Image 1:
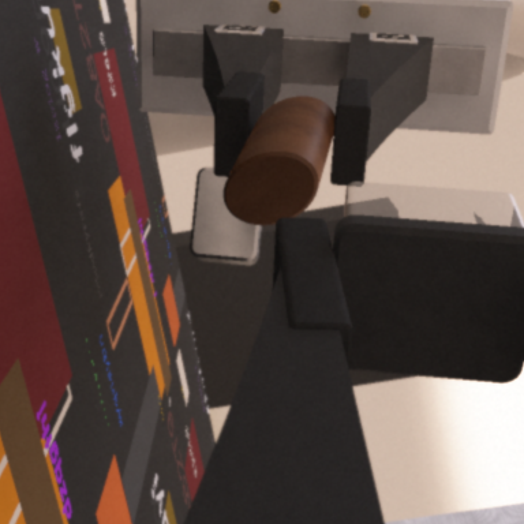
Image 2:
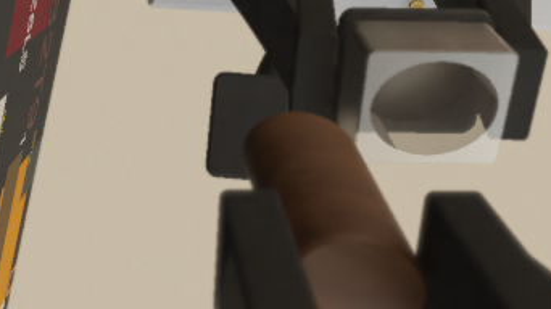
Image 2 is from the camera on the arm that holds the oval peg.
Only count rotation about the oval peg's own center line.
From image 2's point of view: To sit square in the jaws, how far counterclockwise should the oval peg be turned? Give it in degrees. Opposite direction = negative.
+30
